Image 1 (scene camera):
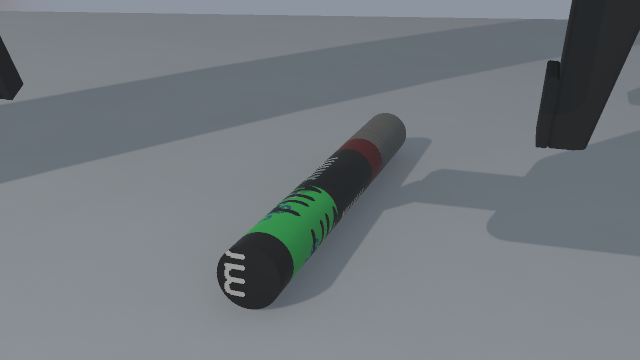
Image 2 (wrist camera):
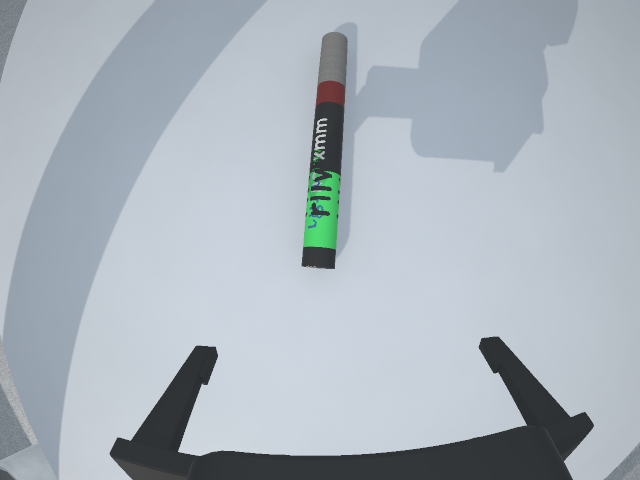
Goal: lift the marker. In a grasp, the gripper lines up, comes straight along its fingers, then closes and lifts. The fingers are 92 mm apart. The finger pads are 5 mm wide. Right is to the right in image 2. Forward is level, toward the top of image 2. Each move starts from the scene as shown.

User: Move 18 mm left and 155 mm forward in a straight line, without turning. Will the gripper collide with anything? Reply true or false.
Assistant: false

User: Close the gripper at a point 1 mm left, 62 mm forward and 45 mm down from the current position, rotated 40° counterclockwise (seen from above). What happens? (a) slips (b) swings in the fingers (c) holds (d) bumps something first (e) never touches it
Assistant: a

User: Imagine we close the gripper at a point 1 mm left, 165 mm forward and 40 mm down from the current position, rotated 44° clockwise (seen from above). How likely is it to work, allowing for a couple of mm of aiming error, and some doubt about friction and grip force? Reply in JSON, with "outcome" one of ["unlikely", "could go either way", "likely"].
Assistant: {"outcome": "unlikely"}

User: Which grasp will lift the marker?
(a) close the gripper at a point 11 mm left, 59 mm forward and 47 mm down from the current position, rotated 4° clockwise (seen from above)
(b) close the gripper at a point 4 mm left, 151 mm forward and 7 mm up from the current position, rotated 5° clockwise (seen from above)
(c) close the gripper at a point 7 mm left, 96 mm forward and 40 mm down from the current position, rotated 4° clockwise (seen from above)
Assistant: (a)

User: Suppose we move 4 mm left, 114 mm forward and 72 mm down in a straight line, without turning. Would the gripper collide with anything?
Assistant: Yes

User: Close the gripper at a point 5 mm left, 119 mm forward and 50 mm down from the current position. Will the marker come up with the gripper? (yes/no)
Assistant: yes

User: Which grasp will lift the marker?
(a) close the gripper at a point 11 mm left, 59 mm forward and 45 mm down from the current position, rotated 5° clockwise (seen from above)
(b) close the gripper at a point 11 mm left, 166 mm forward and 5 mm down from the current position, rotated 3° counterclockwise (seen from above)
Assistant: (a)

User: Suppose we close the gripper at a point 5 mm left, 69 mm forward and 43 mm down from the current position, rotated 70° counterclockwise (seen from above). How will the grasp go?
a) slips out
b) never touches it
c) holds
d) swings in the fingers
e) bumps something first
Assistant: a

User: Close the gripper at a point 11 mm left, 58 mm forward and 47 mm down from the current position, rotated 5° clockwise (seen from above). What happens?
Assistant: It's held firmly, and lifts cleanly.

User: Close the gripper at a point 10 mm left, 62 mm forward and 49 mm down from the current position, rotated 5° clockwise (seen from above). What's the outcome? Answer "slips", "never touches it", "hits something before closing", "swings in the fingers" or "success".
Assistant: success

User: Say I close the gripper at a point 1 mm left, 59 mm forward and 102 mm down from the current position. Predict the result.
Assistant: A finger hits the table on the way in.
